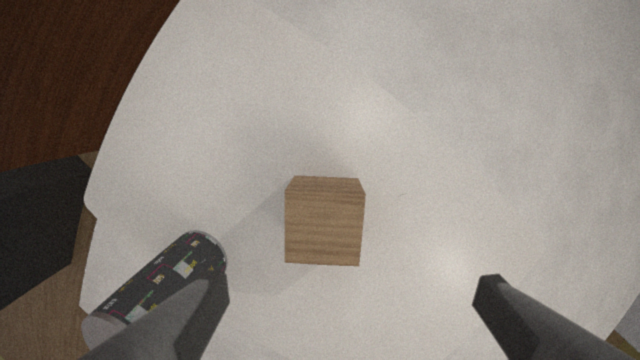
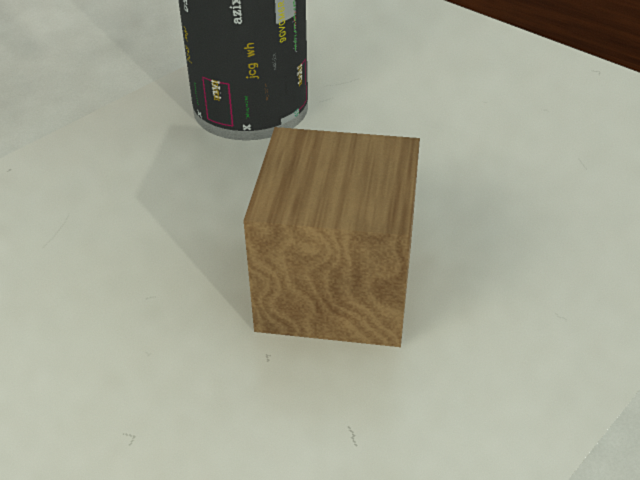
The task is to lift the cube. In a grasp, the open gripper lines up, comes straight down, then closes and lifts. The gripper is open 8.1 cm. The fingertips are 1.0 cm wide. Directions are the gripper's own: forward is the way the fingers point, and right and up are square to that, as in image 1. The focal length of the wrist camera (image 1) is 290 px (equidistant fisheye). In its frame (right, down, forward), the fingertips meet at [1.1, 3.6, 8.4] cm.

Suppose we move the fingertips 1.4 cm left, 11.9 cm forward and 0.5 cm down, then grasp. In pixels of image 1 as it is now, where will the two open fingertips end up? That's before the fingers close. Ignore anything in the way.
[265, 201] and [380, 205]

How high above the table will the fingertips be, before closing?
2.7 cm

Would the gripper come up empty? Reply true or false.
false

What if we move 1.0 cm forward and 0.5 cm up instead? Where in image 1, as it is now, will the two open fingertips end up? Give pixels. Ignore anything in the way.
[236, 260] and [466, 264]

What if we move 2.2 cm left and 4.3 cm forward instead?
[214, 234] and [390, 242]

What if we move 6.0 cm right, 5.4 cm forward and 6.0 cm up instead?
[397, 105] and [537, 122]

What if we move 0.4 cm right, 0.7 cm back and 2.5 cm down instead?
[243, 358] and [473, 356]

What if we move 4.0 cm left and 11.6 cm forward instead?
[228, 193] and [342, 198]

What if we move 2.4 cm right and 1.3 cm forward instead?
[307, 274] and [511, 268]

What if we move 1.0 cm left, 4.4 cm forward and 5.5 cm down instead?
[247, 326] and [398, 332]
